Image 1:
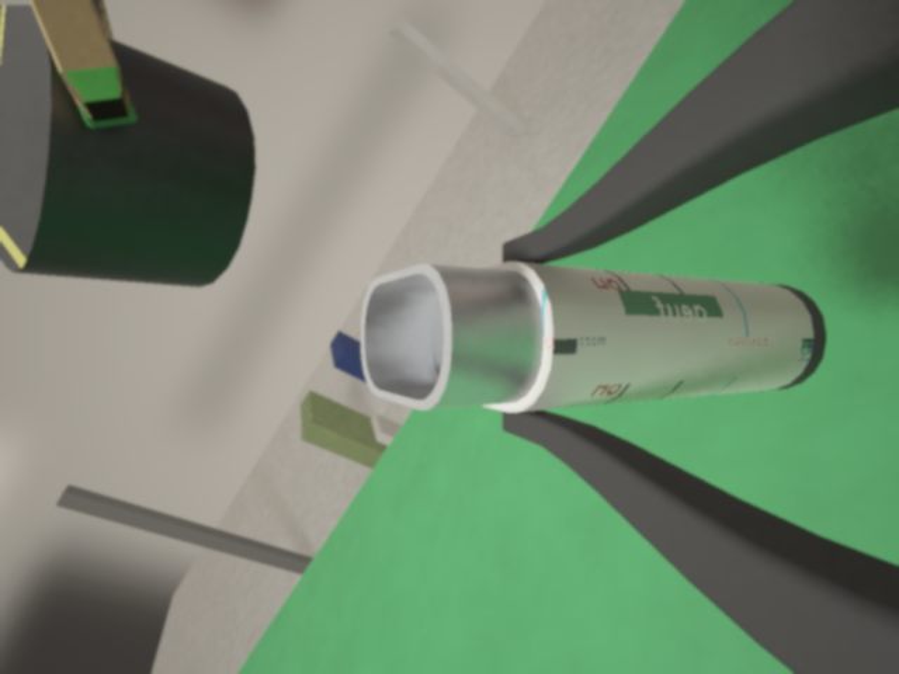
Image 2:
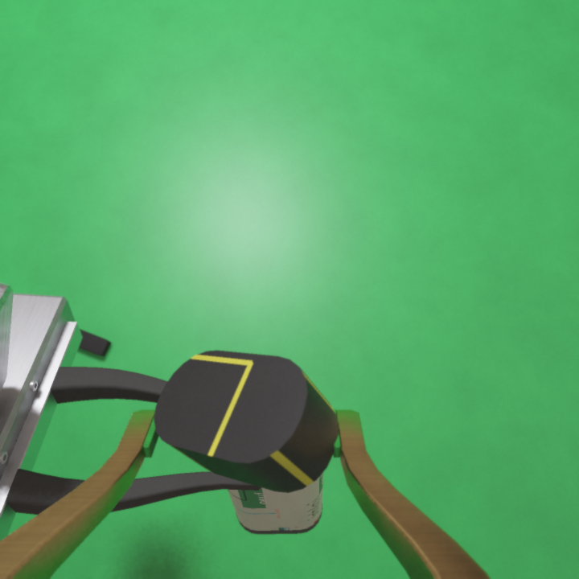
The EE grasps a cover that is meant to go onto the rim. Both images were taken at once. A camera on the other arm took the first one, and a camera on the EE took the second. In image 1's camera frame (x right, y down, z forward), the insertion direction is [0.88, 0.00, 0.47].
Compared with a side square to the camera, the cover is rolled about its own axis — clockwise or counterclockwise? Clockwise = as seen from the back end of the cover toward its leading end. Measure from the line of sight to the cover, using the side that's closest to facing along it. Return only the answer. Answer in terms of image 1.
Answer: clockwise
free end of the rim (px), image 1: [396, 336]
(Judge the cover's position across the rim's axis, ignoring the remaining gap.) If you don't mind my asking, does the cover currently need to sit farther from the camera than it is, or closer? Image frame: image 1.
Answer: closer
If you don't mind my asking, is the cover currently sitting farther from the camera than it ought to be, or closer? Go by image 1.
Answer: farther
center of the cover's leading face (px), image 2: [263, 433]
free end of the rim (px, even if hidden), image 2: [265, 414]
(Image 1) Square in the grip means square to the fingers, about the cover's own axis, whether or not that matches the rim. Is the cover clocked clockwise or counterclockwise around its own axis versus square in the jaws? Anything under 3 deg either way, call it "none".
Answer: clockwise
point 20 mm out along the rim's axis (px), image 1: [298, 336]
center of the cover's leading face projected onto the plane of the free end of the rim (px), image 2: [271, 480]
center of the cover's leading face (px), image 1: [177, 174]
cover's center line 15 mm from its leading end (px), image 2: [239, 412]
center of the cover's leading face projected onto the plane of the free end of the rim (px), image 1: [391, 203]
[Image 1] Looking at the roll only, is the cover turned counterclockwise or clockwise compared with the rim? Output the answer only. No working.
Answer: clockwise
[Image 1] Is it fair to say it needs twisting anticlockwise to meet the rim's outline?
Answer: Yes
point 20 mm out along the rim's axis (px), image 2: [261, 389]
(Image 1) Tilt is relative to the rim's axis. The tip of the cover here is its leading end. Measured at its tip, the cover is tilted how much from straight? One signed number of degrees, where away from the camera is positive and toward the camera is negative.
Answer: +23.3°
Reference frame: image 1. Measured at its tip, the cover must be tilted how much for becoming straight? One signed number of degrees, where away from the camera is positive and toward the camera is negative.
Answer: -23.3°
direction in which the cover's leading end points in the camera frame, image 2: [0.43, 0.62, 0.66]
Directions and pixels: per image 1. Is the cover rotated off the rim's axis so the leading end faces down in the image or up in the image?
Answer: down
